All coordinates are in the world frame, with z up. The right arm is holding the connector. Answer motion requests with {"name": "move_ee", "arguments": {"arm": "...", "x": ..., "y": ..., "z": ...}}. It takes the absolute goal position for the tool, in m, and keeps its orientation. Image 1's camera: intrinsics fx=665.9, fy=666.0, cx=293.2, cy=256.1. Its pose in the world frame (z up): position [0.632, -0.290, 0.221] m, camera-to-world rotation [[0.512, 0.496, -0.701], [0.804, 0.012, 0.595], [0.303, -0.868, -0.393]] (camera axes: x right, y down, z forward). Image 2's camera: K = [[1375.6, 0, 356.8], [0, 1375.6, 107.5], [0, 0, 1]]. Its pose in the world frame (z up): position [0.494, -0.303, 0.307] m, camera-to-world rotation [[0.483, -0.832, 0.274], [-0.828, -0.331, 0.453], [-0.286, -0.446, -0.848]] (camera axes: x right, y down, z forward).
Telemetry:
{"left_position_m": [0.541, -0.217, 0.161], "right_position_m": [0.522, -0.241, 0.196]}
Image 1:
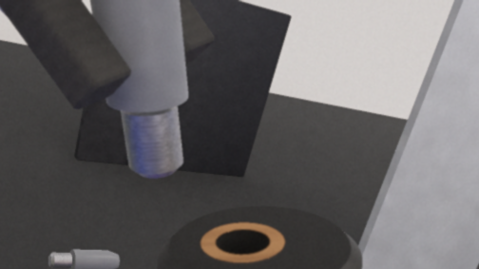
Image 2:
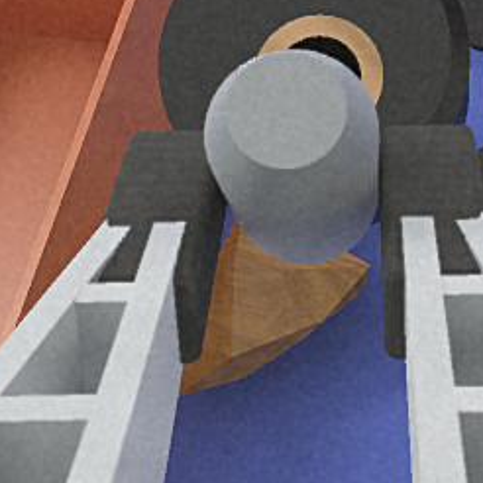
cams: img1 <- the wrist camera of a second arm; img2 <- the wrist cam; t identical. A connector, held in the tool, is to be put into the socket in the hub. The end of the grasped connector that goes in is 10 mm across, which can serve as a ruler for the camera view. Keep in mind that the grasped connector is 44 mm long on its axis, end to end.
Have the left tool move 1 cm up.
{"name": "move_ee", "arguments": {"arm": "left", "x": 0.541, "y": -0.217, "z": 0.171}}
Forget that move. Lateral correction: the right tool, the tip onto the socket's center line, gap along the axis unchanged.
{"name": "move_ee", "arguments": {"arm": "right", "x": 0.538, "y": -0.232, "z": 0.200}}
